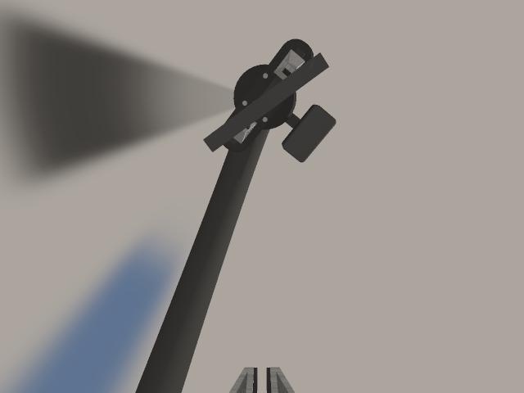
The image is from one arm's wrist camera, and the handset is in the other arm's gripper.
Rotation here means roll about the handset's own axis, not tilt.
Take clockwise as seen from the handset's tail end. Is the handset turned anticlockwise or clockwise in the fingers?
anticlockwise
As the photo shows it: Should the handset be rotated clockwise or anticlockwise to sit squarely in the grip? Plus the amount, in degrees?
15.9° anticlockwise
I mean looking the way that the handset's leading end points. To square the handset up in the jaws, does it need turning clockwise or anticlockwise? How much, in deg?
15.9° clockwise
